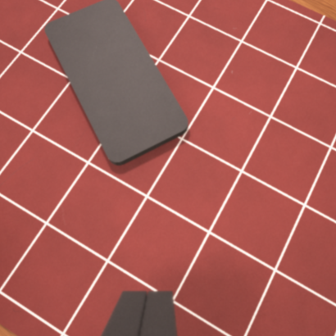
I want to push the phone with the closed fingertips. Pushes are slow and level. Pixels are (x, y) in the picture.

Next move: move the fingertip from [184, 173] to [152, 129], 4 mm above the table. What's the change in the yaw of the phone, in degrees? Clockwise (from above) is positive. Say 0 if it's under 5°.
0
